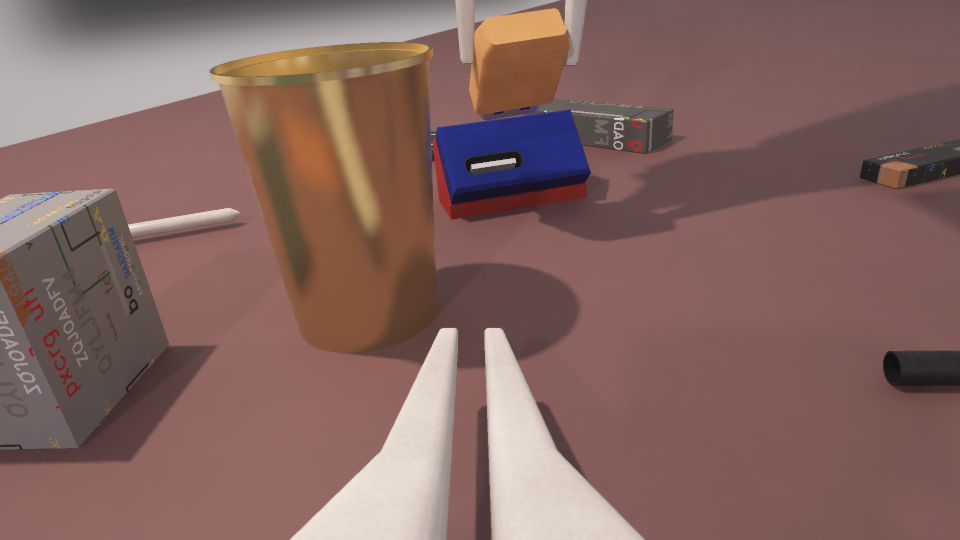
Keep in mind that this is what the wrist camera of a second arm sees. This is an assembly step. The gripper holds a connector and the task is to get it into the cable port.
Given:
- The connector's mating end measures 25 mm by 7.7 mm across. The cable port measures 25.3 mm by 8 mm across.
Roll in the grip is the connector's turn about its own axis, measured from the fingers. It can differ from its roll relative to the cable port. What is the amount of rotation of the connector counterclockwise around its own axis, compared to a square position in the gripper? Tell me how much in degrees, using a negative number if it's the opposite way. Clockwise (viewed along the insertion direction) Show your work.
Across its leading end, its midline runs from [478, 113] to [537, 104]
Square in the fingers, that would run from [477, 108] to [538, 109]
So it's rolled about 12° counterclockwise
So: 12
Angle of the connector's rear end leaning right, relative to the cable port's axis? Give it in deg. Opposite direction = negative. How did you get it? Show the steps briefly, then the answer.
Leading end at [508, 108]
30 mm back along its center line: [518, 60]
If it were straight, that would be at [522, 61]
The difference has a component of 4.5 px left
At about 2.75 px/mm, that's 4.5 / 2.75 = 1.6 mm
Its rear end leans asin(1.6 / 30) = 3° that way, so its leading end points right
So: -3
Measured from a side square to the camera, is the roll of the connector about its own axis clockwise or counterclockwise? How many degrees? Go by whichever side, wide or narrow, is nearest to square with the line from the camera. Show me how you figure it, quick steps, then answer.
Across its leading end, its midline runs from [478, 113] to [537, 104]
Square to the camera, that would run from [478, 102] to [538, 115]
So it's rolled about 25° counterclockwise
So: 25° counterclockwise
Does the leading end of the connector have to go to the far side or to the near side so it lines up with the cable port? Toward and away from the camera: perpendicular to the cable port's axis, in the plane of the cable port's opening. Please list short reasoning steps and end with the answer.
Leading end at [508, 108], cable port at [494, 162]
Gap along the axis ≈ 22.4 mm
Pushed straight in, it lands at [499, 138]
Its miss has a component of 24.7 px to the far side
Scale that way ≈ 1.97 px/mm
Offset = 24.7 / 1.97 = 12.5 mm
So: Near side
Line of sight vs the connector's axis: 36°
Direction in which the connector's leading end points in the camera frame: [-0.07, 0.34, 0.94]
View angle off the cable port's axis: 31°
